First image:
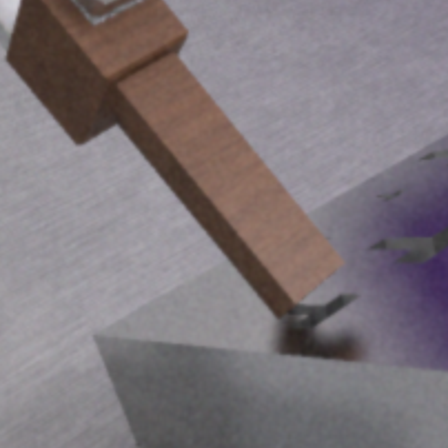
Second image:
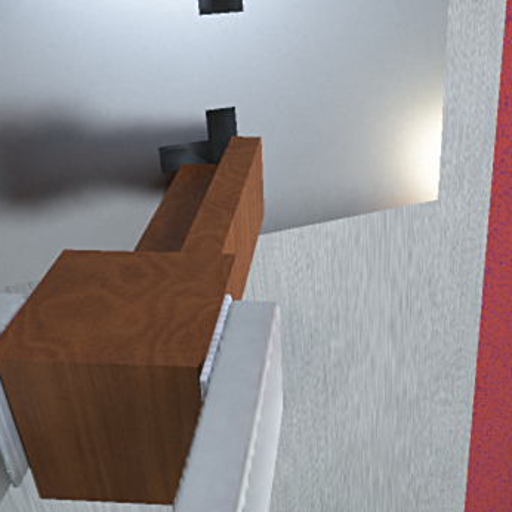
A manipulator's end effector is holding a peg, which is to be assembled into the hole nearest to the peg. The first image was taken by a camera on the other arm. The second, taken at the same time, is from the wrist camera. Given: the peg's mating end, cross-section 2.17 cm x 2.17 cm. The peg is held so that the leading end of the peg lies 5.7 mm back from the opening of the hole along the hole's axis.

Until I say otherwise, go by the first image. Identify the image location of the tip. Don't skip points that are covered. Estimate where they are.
(302, 299)
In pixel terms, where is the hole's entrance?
(309, 309)
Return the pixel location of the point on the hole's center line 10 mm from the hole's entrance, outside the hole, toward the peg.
(300, 277)
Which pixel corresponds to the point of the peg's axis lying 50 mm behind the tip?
(186, 157)
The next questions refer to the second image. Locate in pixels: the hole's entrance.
(200, 154)
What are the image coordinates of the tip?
(223, 175)
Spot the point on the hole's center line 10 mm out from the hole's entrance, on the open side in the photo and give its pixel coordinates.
(211, 162)
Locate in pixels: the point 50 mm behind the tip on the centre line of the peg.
(185, 264)
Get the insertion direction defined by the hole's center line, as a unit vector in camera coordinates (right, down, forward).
[-0.42, -0.44, 0.79]
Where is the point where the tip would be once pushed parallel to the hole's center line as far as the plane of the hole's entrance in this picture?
(216, 171)
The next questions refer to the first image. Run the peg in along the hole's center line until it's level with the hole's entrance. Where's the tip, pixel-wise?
(307, 318)
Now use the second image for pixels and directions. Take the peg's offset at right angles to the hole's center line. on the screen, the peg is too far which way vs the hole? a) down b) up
a
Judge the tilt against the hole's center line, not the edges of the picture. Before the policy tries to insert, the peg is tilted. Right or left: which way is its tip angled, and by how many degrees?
Right, 29 degrees
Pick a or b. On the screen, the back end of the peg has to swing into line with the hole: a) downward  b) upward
b
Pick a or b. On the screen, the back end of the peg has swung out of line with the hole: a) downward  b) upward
a
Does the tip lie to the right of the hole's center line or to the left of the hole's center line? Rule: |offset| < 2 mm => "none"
Right
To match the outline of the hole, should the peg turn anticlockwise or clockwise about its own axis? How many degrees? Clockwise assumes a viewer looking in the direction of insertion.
Anticlockwise, 1 degree
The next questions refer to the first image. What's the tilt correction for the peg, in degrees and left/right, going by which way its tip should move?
23° left
